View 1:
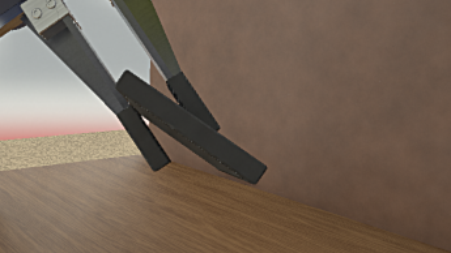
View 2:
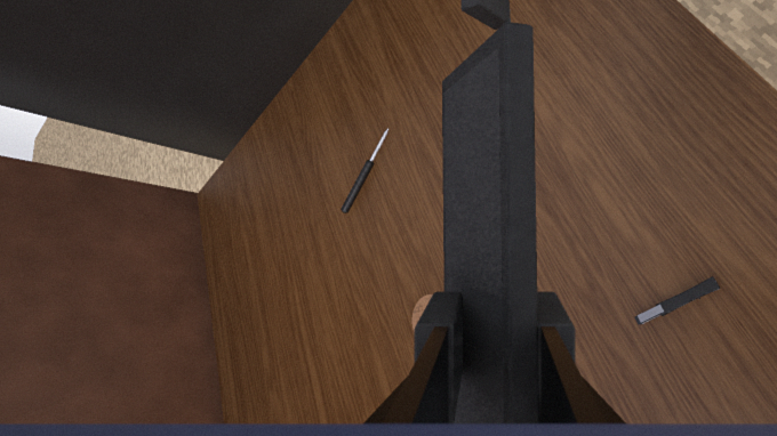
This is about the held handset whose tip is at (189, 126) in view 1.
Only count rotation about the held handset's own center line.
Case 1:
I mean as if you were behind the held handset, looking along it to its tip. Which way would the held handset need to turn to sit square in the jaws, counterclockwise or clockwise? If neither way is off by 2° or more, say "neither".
Counterclockwise
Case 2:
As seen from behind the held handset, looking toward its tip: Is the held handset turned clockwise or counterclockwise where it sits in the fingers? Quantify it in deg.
Clockwise, 21°
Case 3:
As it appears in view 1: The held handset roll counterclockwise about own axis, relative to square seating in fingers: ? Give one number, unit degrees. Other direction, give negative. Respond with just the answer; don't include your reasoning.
21
